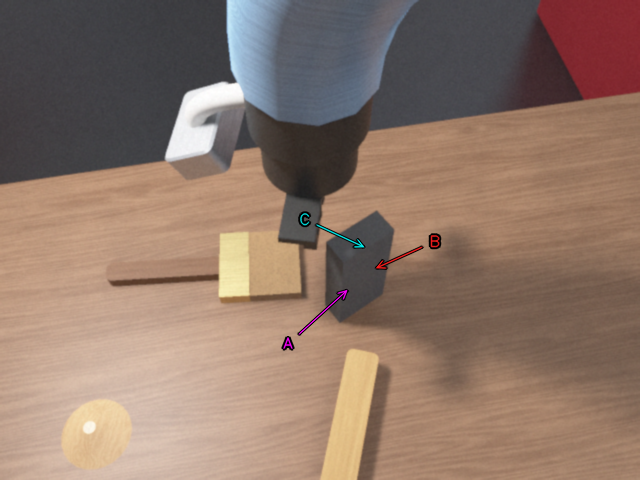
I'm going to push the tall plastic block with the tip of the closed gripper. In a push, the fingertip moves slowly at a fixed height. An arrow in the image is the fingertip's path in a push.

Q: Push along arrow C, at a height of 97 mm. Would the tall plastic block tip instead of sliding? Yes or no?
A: Yes
